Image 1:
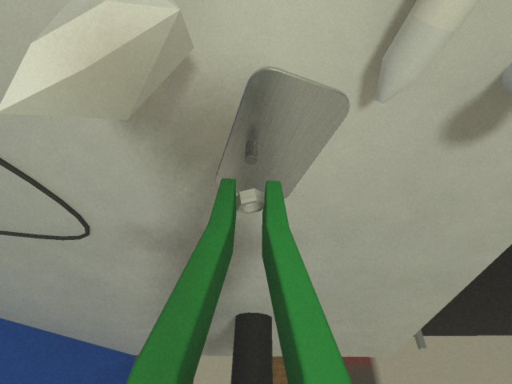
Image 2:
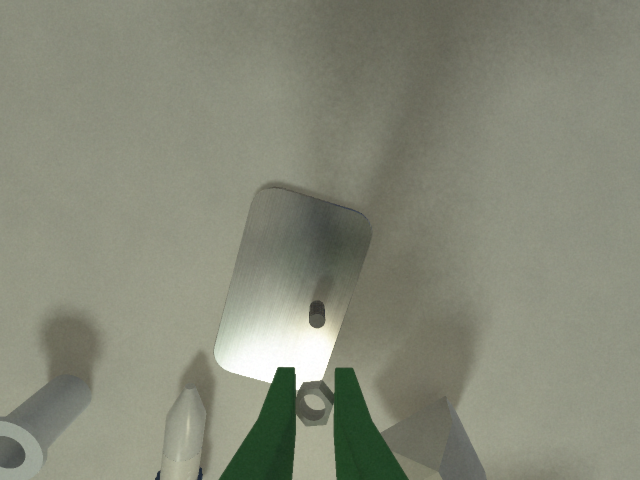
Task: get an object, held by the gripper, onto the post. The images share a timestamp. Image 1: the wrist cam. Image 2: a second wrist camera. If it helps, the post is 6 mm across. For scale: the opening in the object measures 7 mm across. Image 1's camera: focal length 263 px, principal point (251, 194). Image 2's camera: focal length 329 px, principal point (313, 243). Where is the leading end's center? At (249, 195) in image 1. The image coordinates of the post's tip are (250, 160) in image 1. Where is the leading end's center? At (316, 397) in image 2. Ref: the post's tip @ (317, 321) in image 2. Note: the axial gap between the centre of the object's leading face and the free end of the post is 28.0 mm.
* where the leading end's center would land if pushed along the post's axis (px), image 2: (316, 344)

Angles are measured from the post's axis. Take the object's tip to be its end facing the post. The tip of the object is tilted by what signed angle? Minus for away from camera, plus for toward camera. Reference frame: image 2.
-11°

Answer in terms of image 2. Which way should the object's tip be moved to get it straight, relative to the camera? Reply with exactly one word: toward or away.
toward

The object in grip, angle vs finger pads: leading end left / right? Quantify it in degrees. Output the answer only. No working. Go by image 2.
right, 12 degrees
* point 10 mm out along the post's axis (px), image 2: (317, 335)
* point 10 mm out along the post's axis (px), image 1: (250, 176)
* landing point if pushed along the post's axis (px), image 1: (251, 145)
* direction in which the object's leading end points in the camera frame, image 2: [0.22, -0.04, 0.97]
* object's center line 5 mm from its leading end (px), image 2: (312, 407)

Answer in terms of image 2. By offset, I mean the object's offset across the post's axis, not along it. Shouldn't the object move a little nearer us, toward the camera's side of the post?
Yes

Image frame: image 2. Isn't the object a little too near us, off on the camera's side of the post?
No

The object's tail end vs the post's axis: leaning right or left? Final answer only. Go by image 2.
left

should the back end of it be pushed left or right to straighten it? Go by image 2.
right

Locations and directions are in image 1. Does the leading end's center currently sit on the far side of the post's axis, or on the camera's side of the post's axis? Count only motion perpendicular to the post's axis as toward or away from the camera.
camera's side

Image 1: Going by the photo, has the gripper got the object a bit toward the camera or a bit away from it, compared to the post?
A bit toward the camera, 8.9 mm.
